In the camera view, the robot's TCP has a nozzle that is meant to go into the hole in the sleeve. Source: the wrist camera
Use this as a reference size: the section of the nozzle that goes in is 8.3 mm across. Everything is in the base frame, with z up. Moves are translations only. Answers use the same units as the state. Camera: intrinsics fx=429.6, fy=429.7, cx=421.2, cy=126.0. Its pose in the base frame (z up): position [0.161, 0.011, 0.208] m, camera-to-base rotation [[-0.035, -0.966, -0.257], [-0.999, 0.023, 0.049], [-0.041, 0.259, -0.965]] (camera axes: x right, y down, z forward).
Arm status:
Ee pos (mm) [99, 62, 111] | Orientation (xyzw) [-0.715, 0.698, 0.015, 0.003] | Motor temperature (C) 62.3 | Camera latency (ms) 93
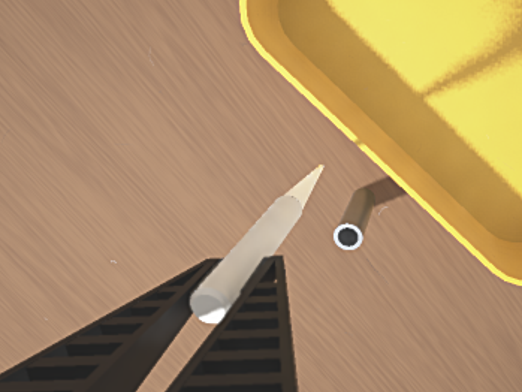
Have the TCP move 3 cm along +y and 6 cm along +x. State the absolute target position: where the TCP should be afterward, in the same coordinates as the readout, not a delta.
[159, 92, 111]
